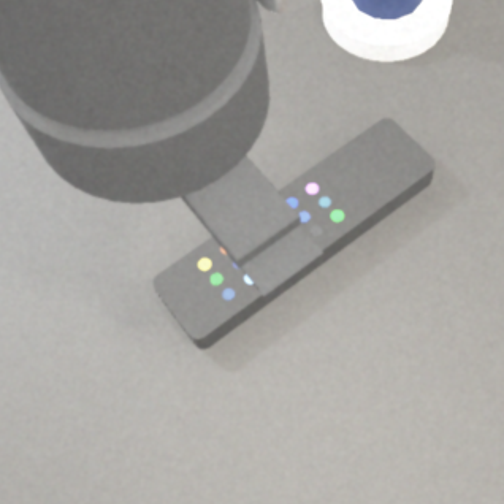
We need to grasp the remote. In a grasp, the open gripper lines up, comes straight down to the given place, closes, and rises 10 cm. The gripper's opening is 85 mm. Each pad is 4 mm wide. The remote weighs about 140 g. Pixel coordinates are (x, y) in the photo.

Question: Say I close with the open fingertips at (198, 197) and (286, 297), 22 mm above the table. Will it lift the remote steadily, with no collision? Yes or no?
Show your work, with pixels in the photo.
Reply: Way in: clear.
Between the pads: nothing. They close 3 mm short of it.
Answer: No
